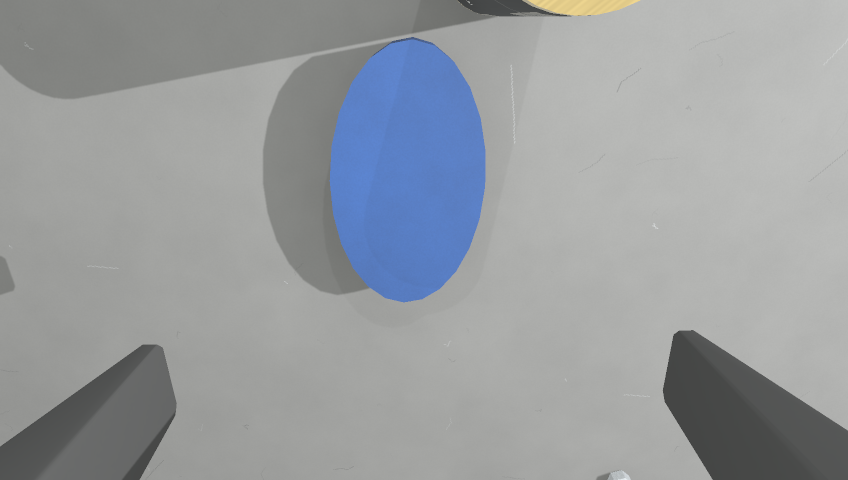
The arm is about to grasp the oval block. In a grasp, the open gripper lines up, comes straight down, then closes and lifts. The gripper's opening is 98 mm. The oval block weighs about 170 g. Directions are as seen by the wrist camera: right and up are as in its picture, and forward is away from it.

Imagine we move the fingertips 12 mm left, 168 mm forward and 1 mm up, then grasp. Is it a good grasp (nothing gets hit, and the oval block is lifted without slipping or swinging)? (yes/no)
no

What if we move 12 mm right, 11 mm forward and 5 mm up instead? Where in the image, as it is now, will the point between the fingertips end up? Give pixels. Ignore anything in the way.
(476, 334)

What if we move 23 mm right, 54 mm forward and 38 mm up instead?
(499, 198)
